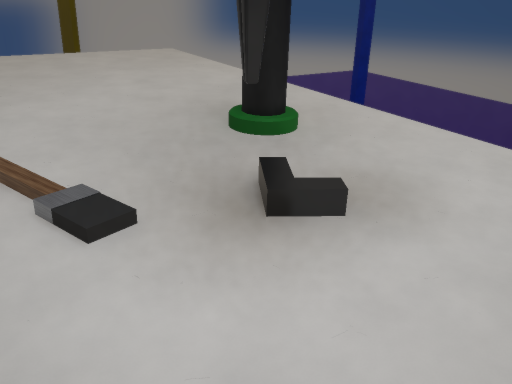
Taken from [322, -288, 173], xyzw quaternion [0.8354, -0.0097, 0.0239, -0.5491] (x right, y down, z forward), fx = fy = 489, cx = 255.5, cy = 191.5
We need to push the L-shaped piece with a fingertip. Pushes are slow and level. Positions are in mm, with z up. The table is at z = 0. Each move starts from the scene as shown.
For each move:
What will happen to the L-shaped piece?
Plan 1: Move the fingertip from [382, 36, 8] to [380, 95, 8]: It slides, and turns counterclockwise by about 15° (seen from above).
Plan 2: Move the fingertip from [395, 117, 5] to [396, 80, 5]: It slides, and turns clockwise by about 20° (seen from above).
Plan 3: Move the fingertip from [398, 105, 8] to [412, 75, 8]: It slides, and turns clockwise by about 20° (seen from above).
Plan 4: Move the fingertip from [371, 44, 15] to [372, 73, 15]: It slides along with almost no turn.
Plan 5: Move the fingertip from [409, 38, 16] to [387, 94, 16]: It slides, and turns counterclockwise by about 25° (seen from above).
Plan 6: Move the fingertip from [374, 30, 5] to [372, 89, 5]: It slides along with almost no turn.
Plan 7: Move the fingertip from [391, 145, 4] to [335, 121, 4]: It slides, and turns counterclockwise by about 45° (seen from above).
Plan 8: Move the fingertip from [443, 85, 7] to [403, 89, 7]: It slides along with almost no turn.
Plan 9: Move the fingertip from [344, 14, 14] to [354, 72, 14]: It slides, and turns clockwise by about 15° (seen from above).
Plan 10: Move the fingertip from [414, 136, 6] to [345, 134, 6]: It slides, and turns counterclockwise by about 30° (seen from above).
